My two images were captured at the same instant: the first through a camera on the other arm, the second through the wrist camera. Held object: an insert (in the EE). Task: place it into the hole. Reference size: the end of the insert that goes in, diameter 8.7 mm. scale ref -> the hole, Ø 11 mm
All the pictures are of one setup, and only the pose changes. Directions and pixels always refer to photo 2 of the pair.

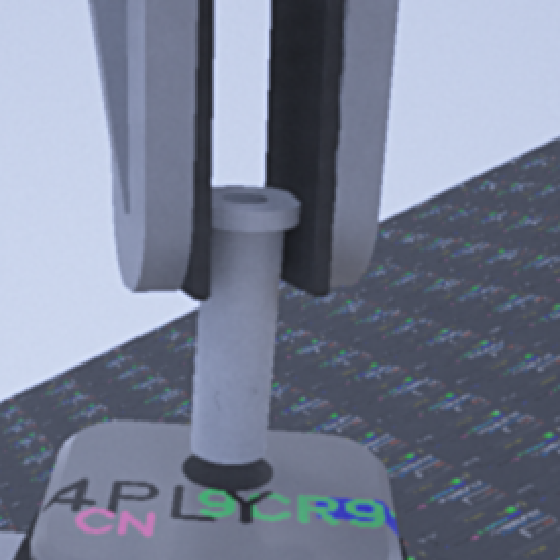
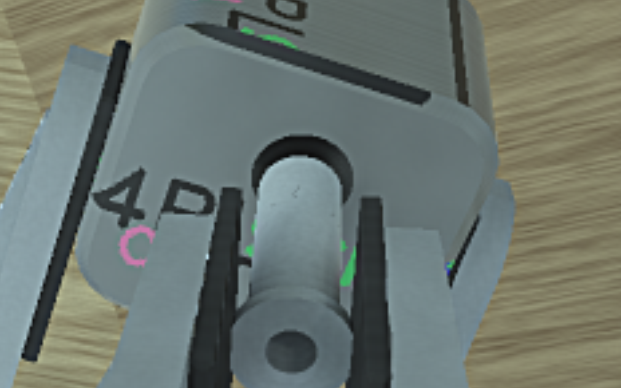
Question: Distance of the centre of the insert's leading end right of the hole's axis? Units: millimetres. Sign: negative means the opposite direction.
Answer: -0.1
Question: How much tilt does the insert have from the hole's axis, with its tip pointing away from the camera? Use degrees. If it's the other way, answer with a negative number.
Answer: 2
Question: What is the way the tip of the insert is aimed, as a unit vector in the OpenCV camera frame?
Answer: [0.06, -0.54, 0.84]

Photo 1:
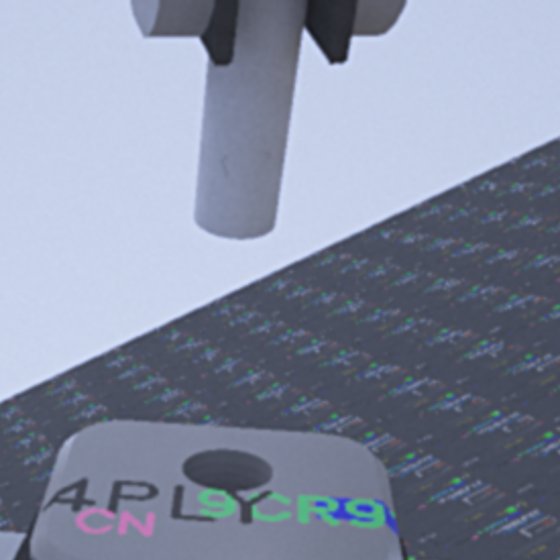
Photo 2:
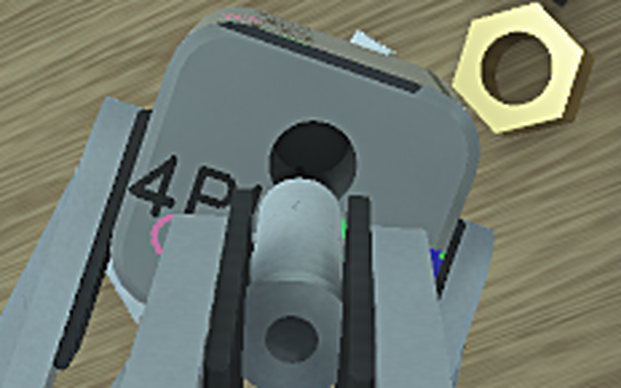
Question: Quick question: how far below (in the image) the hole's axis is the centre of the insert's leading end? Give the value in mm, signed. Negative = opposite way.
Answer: 0.6
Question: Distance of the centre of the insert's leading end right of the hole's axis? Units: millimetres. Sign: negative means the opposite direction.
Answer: -1.6
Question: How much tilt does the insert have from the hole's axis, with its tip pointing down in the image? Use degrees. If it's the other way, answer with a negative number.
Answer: -11
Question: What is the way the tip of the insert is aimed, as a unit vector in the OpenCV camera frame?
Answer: [0.06, -0.42, 0.91]

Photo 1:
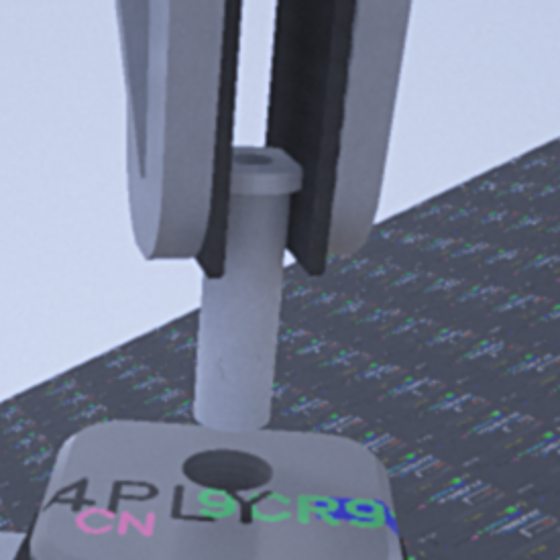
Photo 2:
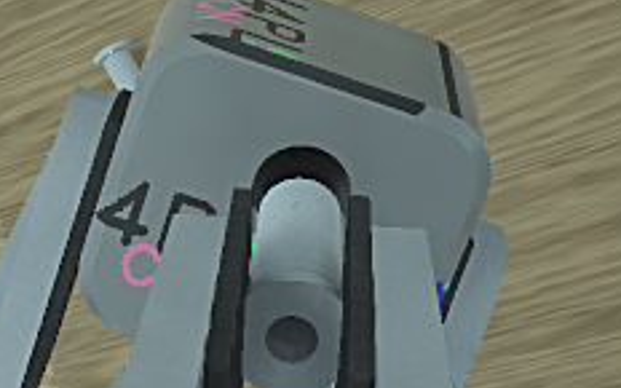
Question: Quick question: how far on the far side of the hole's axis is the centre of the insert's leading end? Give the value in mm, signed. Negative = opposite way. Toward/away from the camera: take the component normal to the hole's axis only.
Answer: 0.0
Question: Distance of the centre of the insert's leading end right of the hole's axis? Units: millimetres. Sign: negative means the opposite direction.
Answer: 0.0
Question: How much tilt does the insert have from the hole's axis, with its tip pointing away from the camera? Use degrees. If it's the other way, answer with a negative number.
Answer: 0
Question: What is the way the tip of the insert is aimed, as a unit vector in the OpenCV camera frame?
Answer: [0.06, -0.42, 0.91]

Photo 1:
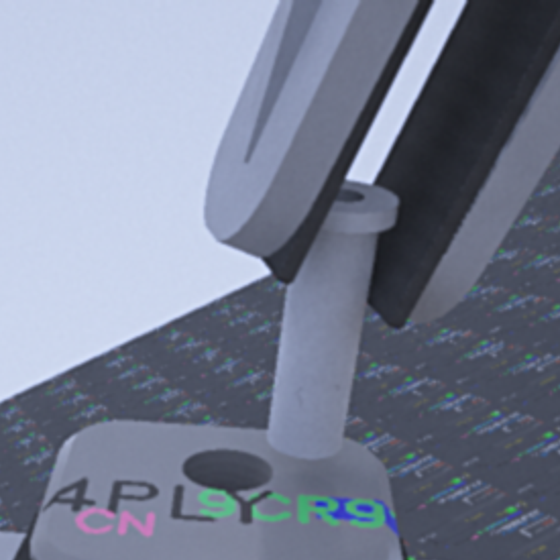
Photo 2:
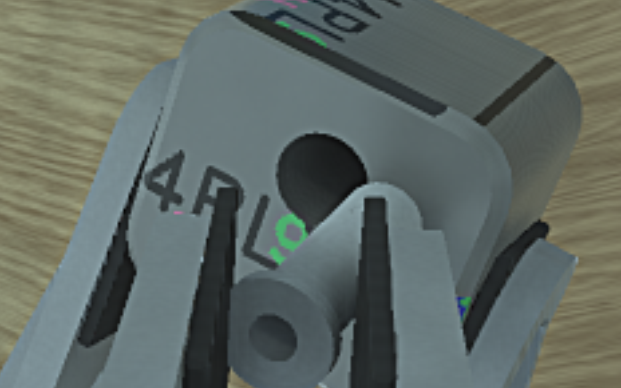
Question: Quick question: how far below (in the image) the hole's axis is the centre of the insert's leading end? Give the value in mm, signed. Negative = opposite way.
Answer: 1.8
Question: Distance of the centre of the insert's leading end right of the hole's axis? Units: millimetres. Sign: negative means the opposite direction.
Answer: 8.6
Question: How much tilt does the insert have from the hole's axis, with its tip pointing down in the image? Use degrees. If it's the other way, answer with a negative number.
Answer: -2
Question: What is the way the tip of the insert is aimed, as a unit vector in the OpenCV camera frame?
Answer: [0.42, -0.39, 0.82]

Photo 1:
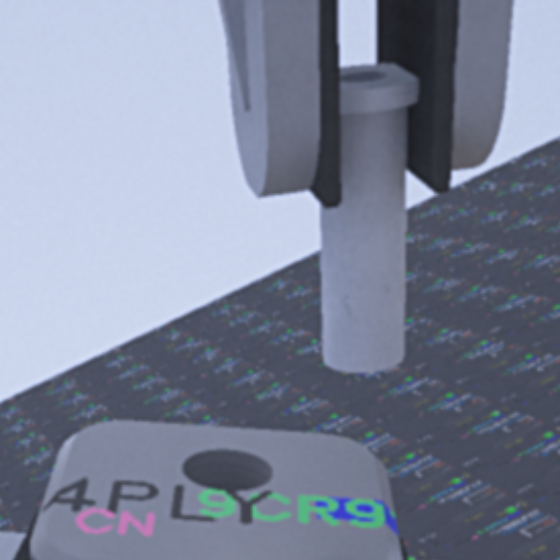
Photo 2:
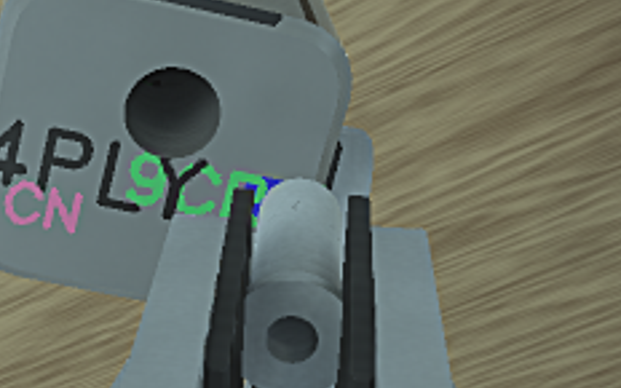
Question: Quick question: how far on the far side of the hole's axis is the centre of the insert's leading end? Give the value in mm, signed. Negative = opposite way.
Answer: 8.2
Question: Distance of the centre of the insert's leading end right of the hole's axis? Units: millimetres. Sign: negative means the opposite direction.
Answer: 11.5
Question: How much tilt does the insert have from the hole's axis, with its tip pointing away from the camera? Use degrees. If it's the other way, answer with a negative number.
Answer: 2
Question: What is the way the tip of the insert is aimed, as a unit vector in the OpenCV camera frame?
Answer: [0.06, -0.42, 0.91]
